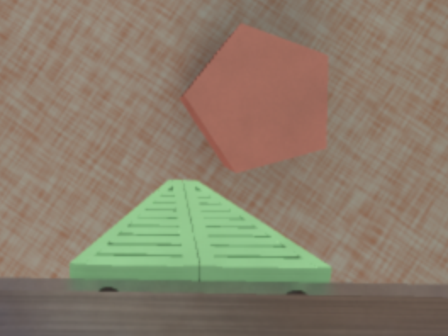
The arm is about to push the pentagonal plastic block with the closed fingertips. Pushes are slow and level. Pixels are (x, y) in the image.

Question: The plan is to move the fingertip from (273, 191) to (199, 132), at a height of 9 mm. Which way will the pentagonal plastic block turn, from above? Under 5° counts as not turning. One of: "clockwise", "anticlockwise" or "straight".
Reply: clockwise
